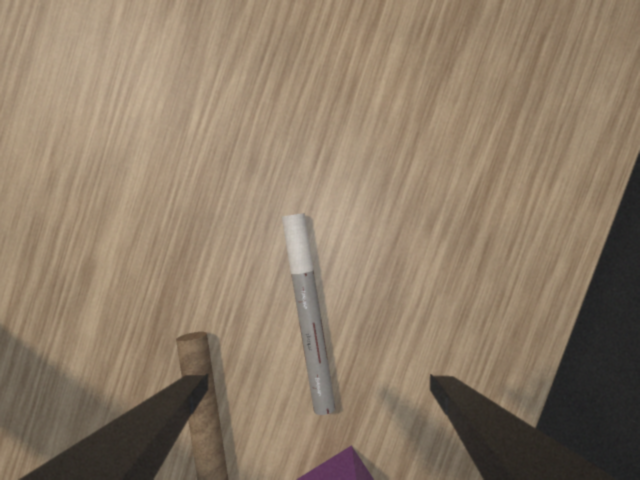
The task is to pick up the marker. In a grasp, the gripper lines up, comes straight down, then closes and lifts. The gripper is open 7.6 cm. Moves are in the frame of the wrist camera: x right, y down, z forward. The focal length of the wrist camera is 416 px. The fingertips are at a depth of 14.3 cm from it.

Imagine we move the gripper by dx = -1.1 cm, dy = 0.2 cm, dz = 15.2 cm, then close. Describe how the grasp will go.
It's held firmly, and lifts cleanly.
